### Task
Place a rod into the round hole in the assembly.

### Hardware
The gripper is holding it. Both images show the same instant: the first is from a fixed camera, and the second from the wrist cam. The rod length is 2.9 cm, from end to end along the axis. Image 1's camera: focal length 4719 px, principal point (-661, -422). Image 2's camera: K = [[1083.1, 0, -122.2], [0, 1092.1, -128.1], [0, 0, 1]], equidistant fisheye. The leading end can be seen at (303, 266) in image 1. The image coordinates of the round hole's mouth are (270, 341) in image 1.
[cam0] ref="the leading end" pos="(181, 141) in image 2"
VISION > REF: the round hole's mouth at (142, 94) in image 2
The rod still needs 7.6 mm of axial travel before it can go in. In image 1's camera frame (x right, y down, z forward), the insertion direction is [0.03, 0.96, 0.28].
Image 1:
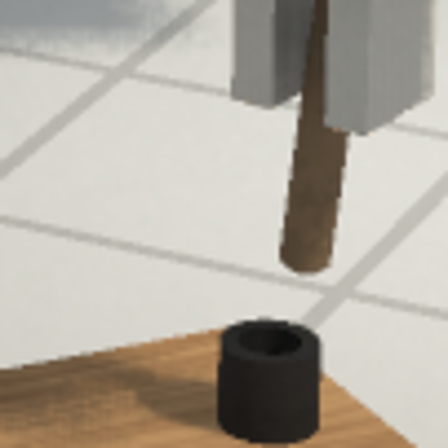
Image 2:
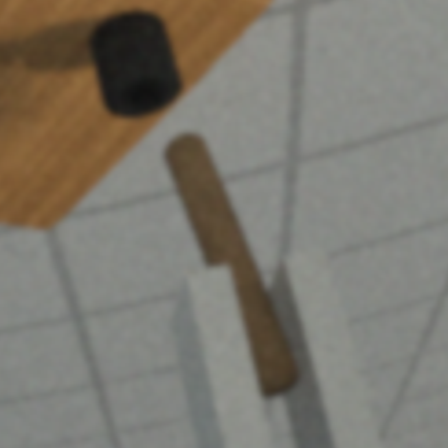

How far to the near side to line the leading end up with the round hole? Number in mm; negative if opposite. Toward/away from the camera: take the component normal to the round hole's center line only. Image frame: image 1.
-0.1

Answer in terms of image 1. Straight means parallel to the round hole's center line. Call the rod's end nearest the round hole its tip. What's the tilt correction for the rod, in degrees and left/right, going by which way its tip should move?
6° right

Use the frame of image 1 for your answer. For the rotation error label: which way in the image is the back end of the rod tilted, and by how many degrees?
Right, 6°

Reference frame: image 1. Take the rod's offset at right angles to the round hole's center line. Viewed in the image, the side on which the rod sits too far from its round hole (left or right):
Right

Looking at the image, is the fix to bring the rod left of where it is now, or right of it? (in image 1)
The fix is to bring it left.
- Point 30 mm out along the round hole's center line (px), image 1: (277, 32)
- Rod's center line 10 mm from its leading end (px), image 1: (317, 168)
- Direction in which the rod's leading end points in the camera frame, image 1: [-0.05, 0.93, 0.37]
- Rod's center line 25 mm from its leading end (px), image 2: (266, 356)
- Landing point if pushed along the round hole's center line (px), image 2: (165, 83)
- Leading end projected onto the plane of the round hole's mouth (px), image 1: (301, 343)

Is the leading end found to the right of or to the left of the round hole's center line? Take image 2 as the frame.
Right
